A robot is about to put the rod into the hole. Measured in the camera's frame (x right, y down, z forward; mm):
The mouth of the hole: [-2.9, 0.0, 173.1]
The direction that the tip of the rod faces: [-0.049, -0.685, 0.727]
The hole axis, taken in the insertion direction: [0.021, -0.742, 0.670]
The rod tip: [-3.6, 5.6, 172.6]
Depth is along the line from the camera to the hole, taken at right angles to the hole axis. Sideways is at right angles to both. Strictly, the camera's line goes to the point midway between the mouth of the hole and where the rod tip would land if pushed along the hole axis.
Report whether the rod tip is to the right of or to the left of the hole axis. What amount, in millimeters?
left, 0.5 mm
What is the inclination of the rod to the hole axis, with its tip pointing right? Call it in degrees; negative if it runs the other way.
-4
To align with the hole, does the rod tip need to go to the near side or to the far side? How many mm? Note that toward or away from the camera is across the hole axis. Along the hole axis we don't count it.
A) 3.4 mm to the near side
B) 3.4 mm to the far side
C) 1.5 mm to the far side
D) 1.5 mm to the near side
A
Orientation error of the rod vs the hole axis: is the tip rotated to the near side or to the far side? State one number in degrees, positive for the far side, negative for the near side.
5
